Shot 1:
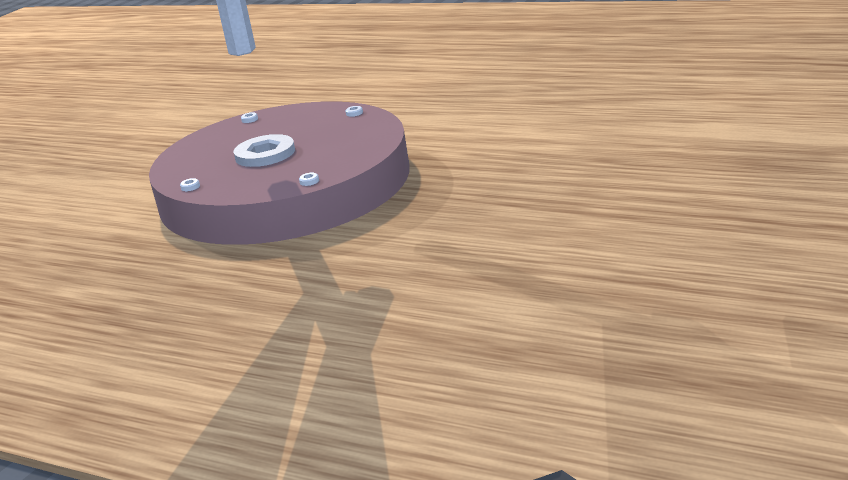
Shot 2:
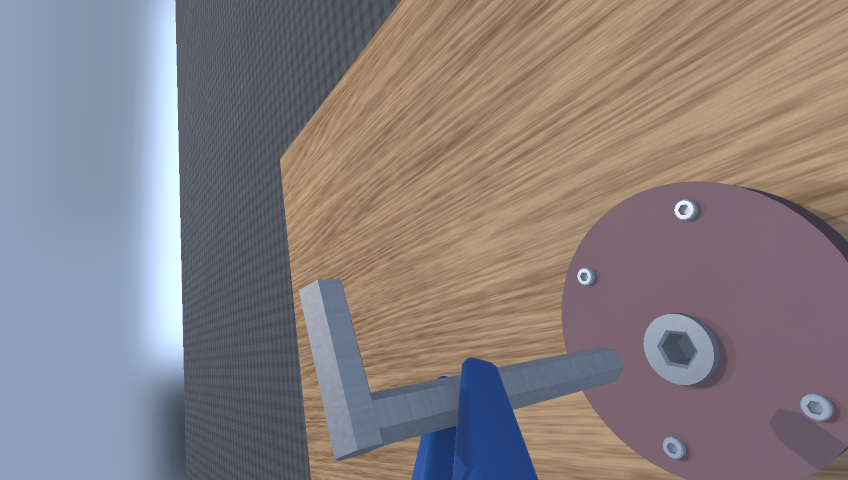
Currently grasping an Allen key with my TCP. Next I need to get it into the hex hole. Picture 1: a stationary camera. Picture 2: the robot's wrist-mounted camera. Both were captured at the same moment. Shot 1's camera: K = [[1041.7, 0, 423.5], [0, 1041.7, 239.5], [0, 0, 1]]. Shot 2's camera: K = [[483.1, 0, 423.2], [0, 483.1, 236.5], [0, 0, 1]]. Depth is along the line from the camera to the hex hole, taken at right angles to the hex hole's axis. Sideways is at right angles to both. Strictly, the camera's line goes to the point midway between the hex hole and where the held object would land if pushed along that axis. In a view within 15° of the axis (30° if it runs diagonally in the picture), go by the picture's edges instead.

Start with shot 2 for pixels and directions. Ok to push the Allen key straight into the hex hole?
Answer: Yes. It's lined up and straight, so push it straight in.

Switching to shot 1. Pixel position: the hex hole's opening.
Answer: (263, 146)

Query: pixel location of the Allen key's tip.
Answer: (242, 52)

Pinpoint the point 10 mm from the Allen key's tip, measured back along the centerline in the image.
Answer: (235, 18)

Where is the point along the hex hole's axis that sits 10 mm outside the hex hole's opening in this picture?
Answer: (256, 115)

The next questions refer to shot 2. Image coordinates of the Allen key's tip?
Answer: (609, 363)

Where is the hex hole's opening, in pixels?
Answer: (676, 349)

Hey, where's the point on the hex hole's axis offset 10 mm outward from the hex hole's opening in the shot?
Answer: (656, 353)

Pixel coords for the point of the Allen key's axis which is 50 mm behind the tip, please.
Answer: (436, 404)

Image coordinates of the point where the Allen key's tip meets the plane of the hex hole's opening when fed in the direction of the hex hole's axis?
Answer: (675, 348)

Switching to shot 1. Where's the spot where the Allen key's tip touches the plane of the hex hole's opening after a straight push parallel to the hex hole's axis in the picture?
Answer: (263, 145)
